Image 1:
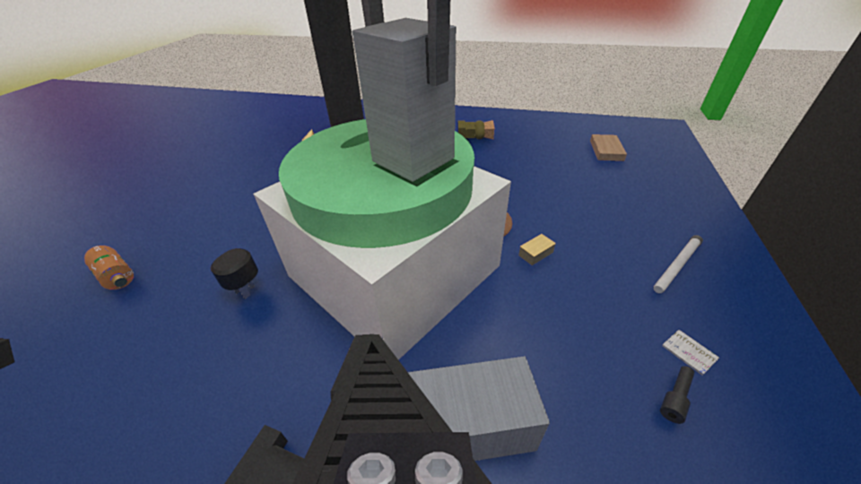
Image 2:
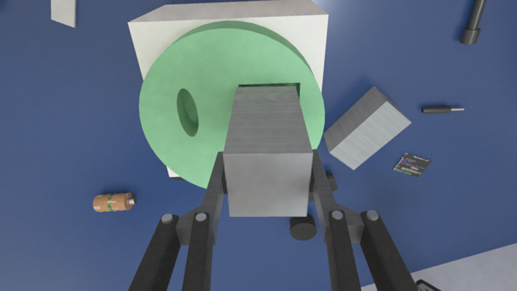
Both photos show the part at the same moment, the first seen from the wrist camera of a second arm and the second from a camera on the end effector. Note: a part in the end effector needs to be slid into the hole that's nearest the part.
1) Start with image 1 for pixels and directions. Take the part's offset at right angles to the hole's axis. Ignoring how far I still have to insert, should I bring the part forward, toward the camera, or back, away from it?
I should bring it forward.

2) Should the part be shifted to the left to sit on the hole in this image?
No

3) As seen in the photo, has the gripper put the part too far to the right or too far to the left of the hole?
It has put it too far to the left.

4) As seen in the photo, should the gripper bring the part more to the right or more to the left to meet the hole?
It should bring it more to the right.
